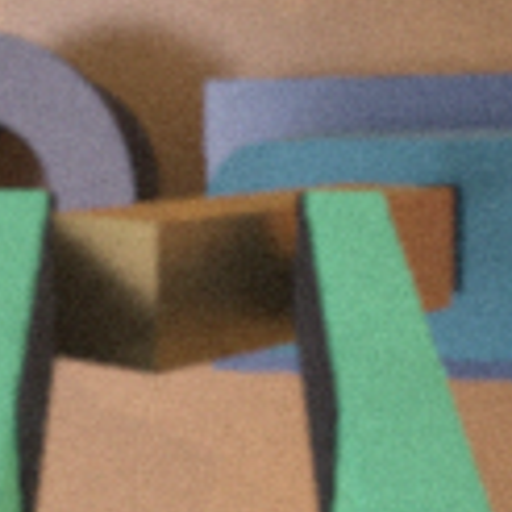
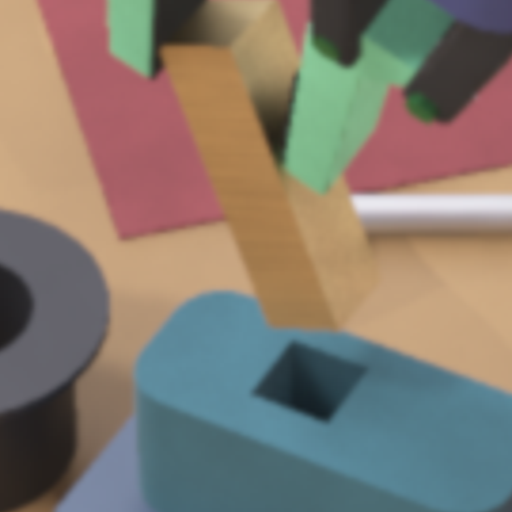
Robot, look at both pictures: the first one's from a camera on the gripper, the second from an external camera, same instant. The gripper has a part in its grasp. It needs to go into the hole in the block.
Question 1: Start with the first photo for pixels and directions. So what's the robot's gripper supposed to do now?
Swing the part's rear end 21 deg right, pivoting on its tip. Move the part 2 mm left and 1 mm down in the image. Then slide it straight in.
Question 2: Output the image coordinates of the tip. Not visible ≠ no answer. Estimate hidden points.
[401, 243]
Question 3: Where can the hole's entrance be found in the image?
[409, 238]
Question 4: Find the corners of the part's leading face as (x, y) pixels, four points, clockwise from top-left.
[353, 182], [452, 188], [451, 307], [352, 295]
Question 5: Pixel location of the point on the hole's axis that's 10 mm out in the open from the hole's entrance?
[393, 248]
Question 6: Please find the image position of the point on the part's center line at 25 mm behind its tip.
[271, 264]
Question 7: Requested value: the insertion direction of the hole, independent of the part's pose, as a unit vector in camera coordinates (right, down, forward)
[0.31, -0.04, 0.95]
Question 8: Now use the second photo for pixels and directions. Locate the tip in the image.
[325, 303]
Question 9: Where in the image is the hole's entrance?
[309, 381]
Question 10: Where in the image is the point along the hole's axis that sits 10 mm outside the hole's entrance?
[309, 334]
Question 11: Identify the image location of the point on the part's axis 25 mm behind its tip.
[273, 168]
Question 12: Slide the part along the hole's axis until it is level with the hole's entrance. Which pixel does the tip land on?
[325, 380]
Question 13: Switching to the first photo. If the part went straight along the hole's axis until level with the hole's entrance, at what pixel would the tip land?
[425, 228]
